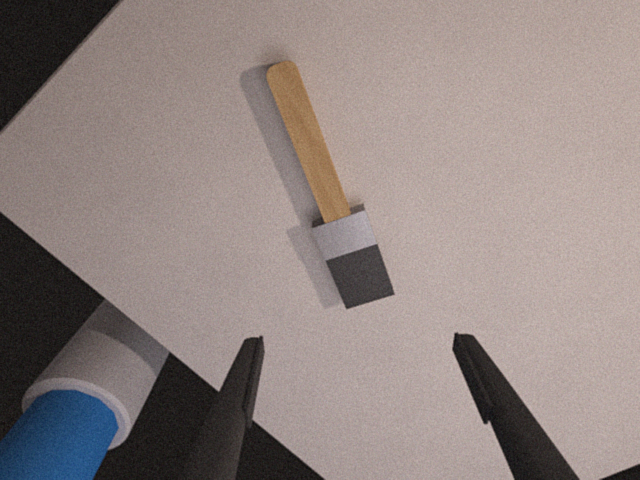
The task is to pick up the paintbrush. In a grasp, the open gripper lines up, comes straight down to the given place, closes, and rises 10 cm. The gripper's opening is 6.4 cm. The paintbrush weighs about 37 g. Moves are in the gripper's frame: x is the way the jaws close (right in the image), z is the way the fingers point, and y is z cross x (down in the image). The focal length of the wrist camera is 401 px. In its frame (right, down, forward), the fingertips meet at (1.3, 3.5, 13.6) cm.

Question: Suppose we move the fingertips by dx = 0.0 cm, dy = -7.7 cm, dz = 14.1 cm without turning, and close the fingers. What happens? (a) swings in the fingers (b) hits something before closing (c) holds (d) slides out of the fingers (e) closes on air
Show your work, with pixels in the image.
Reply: Open fingertips: (284, 71) and (397, 68)
Their height above the table: 0.9 cm
Way in: a finger hits the paintbrush at (283, 65).
Answer: b

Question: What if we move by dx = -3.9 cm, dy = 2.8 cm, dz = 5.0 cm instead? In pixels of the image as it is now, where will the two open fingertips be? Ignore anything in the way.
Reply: (201, 322) and (334, 320)

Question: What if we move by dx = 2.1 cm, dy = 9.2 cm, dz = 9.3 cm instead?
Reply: (327, 357) and (426, 356)

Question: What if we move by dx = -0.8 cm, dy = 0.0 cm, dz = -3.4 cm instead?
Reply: (218, 430) and (461, 427)

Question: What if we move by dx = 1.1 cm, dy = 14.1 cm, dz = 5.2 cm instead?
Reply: (313, 467) and (418, 466)
